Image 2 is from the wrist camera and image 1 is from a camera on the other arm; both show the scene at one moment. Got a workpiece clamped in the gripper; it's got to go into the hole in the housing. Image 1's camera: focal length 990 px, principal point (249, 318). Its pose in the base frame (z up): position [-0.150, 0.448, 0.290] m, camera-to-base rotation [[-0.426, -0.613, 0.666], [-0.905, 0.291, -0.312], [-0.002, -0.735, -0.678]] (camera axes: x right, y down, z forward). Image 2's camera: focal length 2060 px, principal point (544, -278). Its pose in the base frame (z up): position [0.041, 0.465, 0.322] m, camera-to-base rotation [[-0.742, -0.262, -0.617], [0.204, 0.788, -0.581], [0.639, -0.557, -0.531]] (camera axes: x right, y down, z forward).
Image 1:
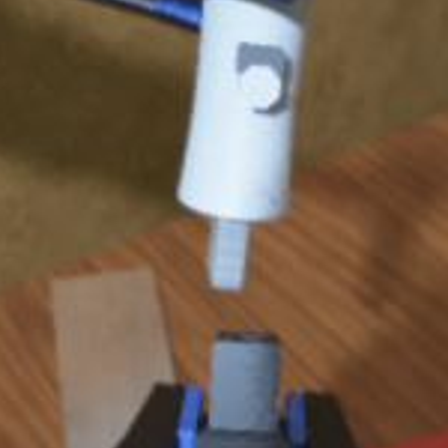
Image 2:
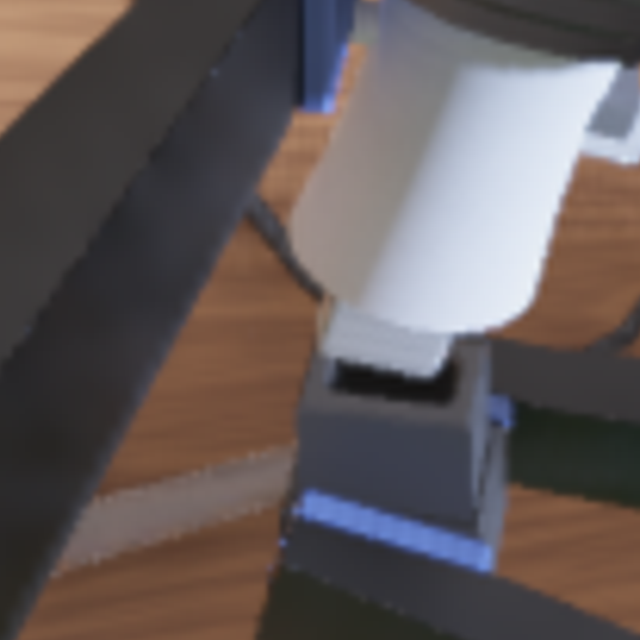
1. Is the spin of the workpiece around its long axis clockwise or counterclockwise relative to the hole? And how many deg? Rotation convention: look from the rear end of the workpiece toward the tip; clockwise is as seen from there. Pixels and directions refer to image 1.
Counterclockwise, 7.6°
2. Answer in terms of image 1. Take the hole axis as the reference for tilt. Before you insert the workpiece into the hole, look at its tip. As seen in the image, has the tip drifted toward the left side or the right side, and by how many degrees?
The left side, 3.7 degrees
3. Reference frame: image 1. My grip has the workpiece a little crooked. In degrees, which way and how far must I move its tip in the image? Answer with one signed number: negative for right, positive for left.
-3.7°
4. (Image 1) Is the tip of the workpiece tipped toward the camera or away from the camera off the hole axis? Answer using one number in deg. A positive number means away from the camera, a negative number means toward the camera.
15.8
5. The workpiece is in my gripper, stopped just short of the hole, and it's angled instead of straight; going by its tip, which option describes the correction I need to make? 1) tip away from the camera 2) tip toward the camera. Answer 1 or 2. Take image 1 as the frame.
2
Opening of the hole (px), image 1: (248, 335)
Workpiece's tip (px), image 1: (224, 277)
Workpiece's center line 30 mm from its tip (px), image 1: (252, 45)
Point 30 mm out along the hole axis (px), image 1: (261, 107)
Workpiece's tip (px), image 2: (376, 345)
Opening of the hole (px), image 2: (393, 372)
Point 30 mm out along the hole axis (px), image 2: (388, 93)
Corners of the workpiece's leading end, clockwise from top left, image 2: (320, 312), (434, 337), (432, 377), (316, 353)
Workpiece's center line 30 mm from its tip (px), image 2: (490, 54)
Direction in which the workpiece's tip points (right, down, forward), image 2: [-0.30, 0.81, 0.51]
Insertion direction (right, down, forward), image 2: [-0.03, 0.83, 0.56]
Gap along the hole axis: 8 mm
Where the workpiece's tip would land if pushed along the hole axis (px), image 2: (377, 409)
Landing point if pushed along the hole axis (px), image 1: (221, 333)
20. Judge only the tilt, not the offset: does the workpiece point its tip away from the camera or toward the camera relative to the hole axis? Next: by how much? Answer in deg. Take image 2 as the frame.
Toward, 0.5°
